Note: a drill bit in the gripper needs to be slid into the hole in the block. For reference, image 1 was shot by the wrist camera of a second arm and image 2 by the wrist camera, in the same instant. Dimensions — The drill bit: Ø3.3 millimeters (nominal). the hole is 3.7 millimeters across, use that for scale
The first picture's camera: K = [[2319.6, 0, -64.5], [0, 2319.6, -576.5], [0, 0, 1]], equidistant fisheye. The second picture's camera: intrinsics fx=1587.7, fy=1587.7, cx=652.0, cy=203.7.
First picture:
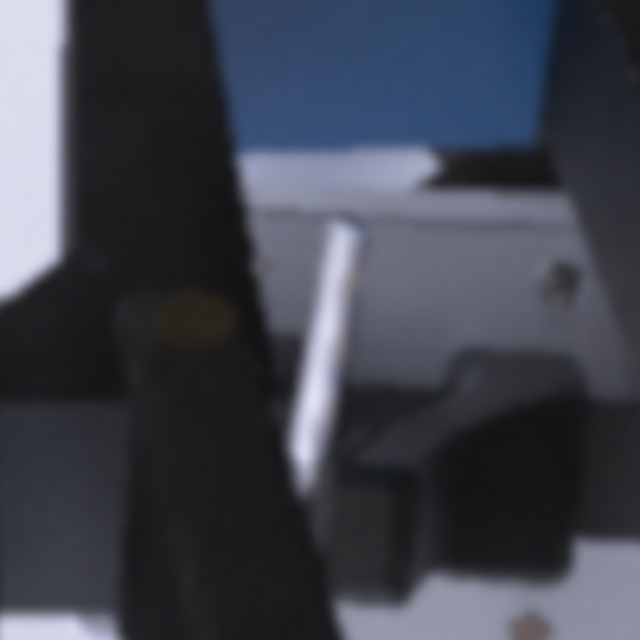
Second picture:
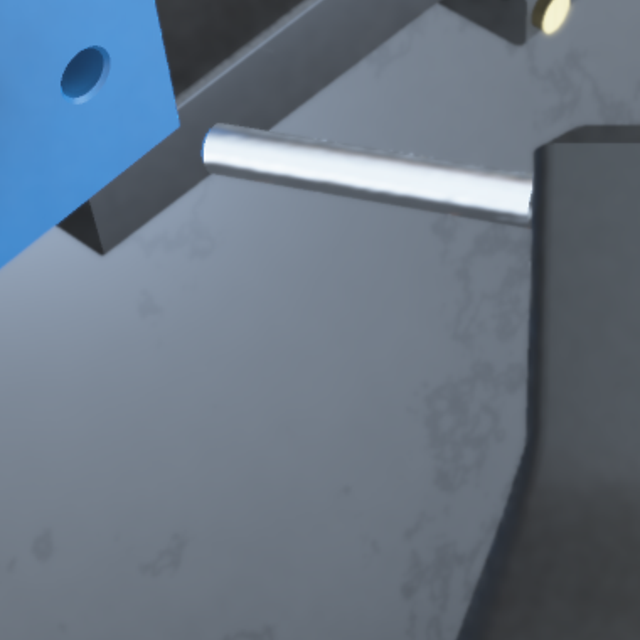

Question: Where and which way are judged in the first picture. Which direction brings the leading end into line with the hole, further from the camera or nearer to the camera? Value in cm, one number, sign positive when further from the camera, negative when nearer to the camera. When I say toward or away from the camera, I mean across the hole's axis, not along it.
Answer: -0.04
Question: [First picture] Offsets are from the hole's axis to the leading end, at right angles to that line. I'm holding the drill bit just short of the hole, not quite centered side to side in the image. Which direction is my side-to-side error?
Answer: Leftward.
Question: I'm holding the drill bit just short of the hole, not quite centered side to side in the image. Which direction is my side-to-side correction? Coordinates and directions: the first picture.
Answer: Rightward.
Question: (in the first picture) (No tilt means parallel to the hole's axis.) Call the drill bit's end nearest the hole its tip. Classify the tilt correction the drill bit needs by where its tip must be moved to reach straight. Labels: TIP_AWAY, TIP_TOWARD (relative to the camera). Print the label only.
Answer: TIP_TOWARD
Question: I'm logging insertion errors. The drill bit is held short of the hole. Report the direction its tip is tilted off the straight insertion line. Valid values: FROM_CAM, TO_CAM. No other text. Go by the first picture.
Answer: FROM_CAM
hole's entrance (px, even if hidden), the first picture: (385, 102)
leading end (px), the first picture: (352, 218)
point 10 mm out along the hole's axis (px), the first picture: (374, 201)
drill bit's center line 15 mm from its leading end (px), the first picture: (321, 381)
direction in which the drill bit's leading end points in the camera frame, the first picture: [0.13, -0.99, 0.00]
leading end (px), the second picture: (212, 147)
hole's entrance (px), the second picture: (85, 75)
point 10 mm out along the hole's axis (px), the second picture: (197, 140)
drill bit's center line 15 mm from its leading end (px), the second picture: (432, 184)
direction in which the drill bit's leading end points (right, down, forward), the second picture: [-0.96, -0.16, 0.21]
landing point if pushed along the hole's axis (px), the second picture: (72, 65)
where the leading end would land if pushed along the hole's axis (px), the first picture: (365, 97)
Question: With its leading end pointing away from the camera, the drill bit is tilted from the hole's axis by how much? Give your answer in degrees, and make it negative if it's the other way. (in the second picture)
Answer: -3
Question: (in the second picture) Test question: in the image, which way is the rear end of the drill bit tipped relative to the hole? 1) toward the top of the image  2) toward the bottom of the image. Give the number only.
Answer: 1
